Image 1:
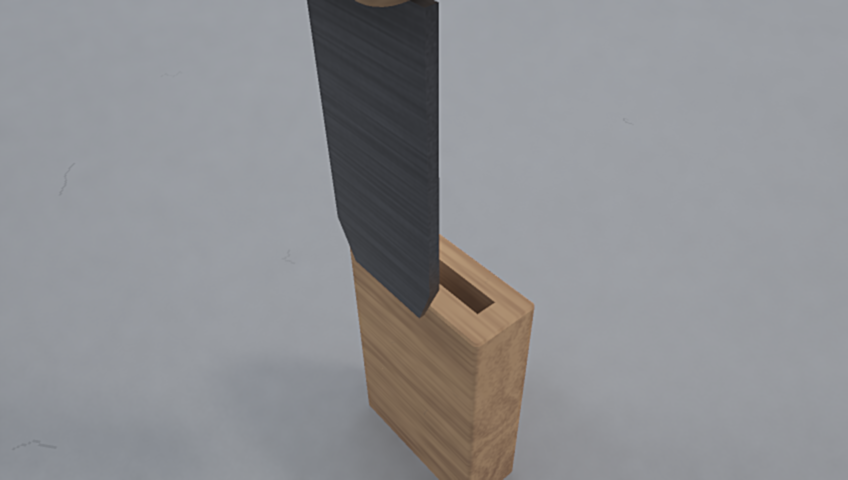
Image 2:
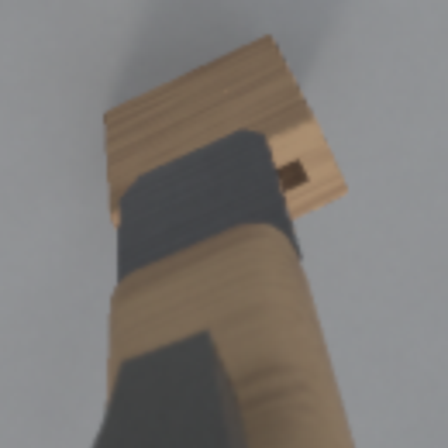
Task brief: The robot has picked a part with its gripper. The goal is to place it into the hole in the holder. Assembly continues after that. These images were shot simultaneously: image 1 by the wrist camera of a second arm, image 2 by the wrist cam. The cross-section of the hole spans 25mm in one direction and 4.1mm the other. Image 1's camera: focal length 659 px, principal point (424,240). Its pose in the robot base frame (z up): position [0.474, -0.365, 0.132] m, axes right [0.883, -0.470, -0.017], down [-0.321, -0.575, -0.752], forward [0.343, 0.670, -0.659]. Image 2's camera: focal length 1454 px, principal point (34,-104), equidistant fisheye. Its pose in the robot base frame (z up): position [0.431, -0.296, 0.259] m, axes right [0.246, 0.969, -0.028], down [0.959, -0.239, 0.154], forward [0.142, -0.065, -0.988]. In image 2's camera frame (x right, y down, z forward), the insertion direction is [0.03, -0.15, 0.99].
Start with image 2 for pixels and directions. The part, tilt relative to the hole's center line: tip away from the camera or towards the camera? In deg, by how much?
away, 1.1 degrees
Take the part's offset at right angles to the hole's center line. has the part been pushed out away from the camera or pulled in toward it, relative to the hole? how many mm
pulled in toward the camera, 11.0 mm
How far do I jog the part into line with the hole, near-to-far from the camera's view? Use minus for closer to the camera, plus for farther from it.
+11.0 mm
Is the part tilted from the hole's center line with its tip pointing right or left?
right
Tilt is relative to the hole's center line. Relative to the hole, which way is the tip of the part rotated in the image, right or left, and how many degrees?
Right, 1.8 degrees
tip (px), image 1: (388,287)
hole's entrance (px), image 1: (436,268)
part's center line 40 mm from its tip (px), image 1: (370,59)
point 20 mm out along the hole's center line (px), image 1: (435,175)
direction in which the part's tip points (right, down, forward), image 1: [0.02, 0.73, 0.69]
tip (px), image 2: (191,154)
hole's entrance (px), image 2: (230,205)
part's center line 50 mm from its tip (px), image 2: (208,291)
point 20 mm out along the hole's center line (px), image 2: (244,255)
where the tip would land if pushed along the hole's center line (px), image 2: (189,145)
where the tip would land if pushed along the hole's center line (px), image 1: (389,305)
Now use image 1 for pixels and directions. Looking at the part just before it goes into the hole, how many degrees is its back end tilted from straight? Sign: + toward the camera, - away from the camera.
+2.1°
